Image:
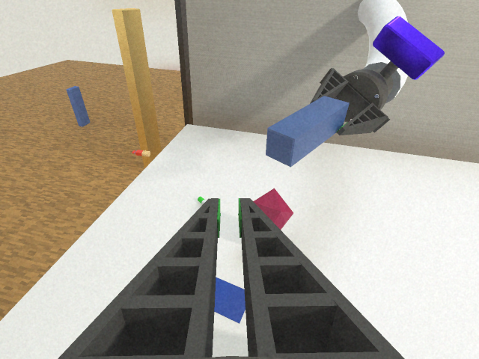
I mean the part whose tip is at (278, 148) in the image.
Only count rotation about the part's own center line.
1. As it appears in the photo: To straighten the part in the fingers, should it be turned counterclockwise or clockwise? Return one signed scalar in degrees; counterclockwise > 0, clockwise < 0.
-27
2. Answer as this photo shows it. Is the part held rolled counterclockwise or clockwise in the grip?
counterclockwise
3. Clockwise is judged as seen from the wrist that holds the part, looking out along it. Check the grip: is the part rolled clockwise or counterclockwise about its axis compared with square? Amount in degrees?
clockwise, 27°
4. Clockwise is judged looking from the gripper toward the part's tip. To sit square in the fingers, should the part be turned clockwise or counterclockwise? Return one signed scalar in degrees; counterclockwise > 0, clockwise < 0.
+27
